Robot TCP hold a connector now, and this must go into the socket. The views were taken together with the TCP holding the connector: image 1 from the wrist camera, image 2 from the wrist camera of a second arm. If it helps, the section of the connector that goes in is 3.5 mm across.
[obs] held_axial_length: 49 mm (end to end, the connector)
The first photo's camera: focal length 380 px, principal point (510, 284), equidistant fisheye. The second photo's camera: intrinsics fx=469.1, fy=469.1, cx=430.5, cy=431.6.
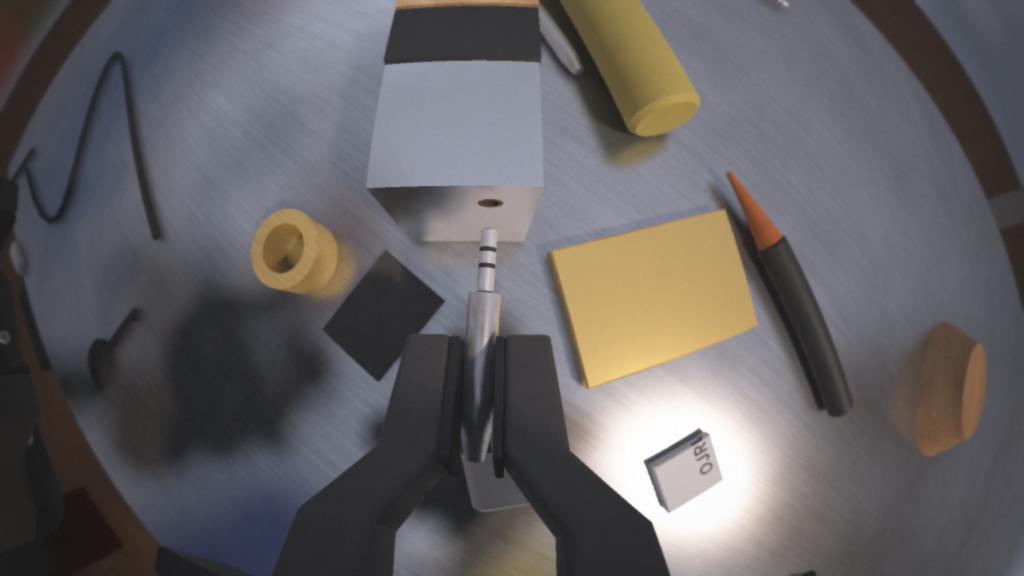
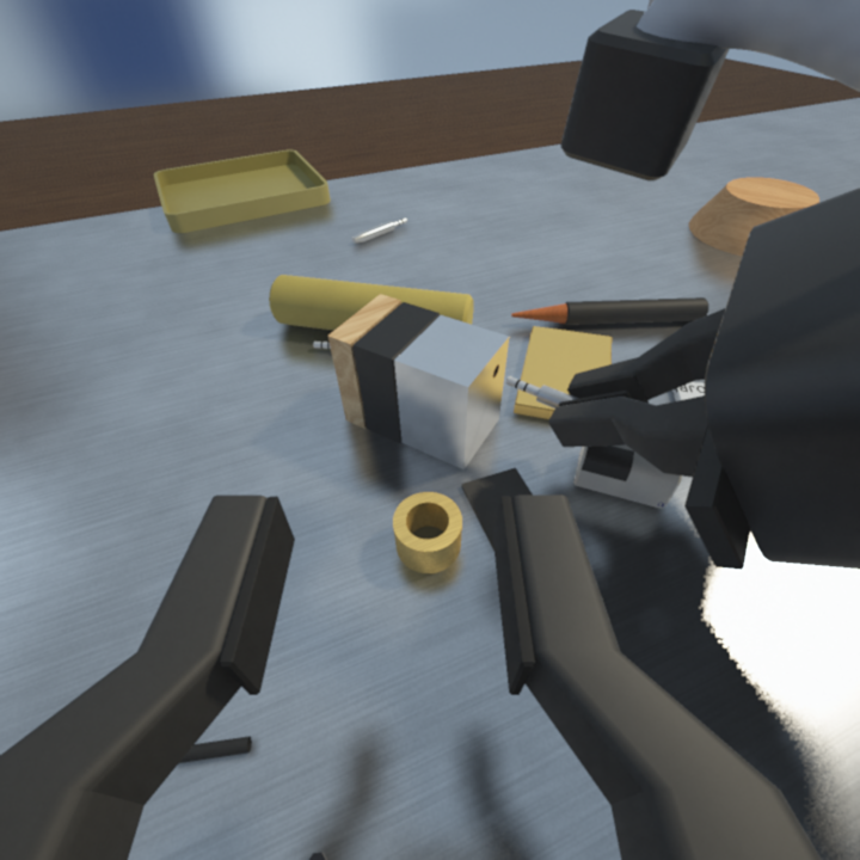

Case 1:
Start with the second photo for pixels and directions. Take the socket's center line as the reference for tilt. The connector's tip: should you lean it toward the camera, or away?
toward
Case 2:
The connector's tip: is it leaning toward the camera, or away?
away
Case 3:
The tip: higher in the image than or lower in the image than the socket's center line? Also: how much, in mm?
2 mm lower
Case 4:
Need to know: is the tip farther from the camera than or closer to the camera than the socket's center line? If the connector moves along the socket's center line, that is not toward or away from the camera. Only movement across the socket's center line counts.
farther
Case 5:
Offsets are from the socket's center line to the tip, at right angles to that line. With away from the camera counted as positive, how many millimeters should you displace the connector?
-1 mm
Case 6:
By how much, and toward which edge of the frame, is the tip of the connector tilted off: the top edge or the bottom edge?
2° toward the top edge
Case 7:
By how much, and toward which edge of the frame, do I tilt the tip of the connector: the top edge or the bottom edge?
2° toward the bottom edge
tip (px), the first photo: (489, 228)
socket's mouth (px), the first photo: (490, 203)
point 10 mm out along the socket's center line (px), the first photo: (489, 249)
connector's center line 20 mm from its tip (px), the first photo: (482, 322)
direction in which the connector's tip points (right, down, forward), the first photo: [0.06, -0.99, 0.12]
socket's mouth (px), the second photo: (496, 371)
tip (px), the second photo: (507, 379)
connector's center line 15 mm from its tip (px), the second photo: (542, 394)
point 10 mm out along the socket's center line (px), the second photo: (519, 379)
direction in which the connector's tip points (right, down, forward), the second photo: [-0.83, -0.40, 0.40]
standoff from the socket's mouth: 5 mm
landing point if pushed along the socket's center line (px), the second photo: (495, 375)
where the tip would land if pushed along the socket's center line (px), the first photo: (489, 206)
